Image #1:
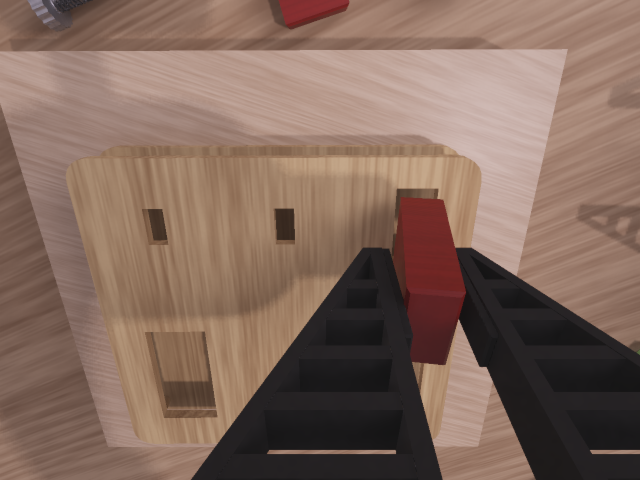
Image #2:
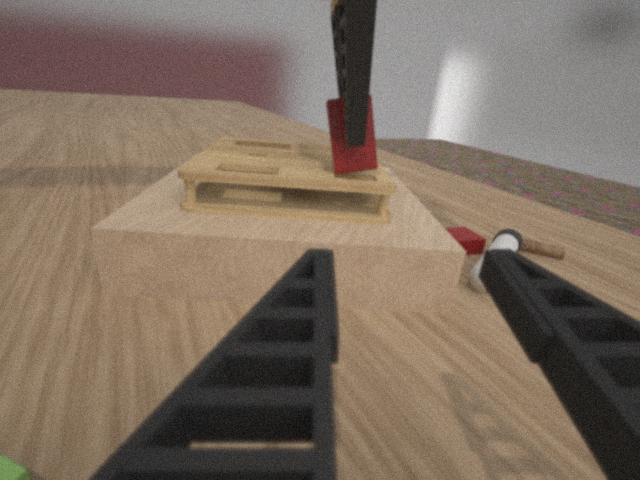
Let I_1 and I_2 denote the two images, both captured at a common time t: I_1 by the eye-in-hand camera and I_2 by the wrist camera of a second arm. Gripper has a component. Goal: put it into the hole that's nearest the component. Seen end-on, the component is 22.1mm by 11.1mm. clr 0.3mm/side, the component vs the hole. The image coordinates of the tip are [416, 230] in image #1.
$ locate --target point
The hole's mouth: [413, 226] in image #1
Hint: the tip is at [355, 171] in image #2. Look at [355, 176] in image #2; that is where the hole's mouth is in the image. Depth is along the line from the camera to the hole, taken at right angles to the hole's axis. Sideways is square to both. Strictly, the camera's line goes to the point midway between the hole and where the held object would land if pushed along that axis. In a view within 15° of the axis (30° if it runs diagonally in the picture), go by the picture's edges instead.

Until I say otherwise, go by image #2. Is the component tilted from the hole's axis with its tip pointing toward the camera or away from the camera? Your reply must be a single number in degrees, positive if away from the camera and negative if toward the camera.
-6
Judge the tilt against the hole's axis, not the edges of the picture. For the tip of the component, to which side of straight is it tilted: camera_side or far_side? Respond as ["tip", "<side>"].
["tip", "camera_side"]
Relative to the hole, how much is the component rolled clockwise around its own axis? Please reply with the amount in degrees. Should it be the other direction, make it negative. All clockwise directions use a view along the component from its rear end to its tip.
0
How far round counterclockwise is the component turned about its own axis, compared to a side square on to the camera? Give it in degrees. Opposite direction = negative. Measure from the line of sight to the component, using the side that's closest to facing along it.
6
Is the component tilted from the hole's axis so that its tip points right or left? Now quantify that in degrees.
right, 13°
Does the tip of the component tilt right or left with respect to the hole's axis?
right
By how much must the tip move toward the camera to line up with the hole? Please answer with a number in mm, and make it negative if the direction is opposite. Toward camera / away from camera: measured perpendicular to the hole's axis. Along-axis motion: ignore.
0.0
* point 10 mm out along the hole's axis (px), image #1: [422, 240]
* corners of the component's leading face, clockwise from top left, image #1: [403, 198], [439, 200], [428, 260], [395, 257]
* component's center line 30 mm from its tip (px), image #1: [425, 307]
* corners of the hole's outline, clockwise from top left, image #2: [333, 172], [374, 175], [378, 180], [334, 177]
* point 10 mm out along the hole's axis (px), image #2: [357, 157]
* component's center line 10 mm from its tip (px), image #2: [353, 151]
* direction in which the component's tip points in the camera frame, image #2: [0.13, 0.96, 0.26]
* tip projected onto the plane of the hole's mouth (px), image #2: [354, 176]
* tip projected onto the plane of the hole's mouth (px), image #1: [413, 226]
